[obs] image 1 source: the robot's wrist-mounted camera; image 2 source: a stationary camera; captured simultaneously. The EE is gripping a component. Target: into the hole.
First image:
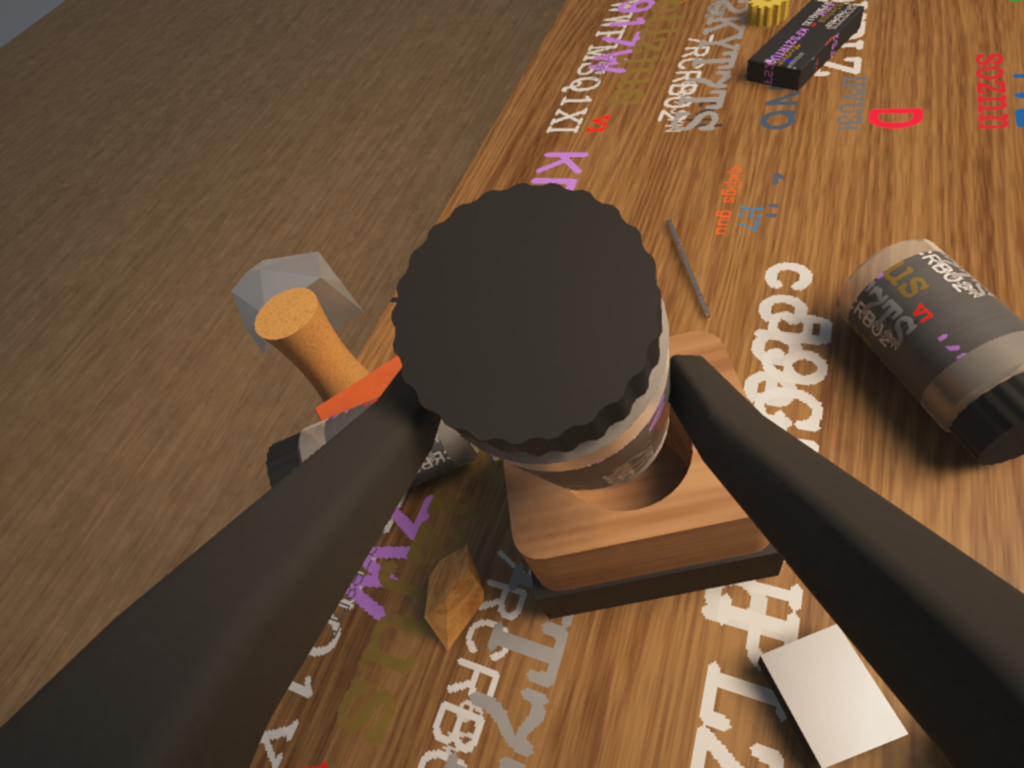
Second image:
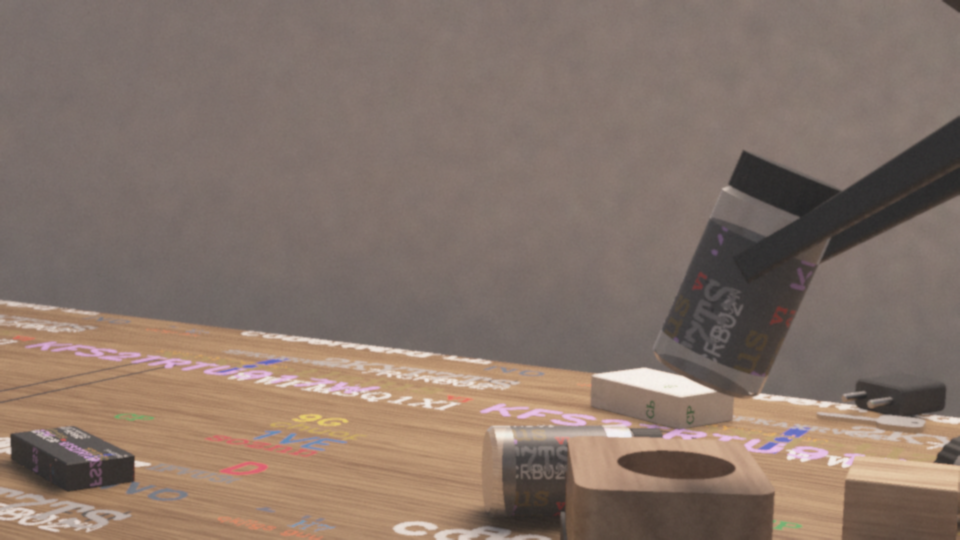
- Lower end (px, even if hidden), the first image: [589, 414]
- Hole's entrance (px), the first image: [621, 446]
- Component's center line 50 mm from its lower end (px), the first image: [551, 355]
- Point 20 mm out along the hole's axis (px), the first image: [614, 410]
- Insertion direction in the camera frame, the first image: [0.24, 0.57, 0.79]
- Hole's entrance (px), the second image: [676, 464]
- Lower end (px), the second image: [703, 376]
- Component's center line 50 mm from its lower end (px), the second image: [766, 235]
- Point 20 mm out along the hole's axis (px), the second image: [678, 405]
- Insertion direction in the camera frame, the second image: [-0.03, 0.99, 0.12]
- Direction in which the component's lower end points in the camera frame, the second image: [-0.37, 0.91, 0.18]
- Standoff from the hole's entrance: 31.3 mm
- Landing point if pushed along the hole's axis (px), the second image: [699, 469]
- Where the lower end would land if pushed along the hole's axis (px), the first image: [604, 472]
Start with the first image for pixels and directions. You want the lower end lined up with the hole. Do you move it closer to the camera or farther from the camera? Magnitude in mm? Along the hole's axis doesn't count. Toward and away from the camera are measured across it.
Farther, 7.0 mm
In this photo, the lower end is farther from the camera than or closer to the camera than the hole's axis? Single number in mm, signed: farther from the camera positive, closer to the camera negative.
-7.0
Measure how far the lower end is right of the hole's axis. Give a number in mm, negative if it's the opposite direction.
-6.3
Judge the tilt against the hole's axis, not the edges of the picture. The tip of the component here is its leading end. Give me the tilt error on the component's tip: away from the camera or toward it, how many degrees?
Away from the camera, 20.4°
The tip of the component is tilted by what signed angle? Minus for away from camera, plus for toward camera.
-20.4°
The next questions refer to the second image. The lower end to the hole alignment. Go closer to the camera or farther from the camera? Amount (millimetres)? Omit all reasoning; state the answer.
Farther, 5.4 mm
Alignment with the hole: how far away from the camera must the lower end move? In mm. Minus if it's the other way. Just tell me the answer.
5.4
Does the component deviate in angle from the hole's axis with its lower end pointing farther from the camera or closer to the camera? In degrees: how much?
Farther, 1.0 deg
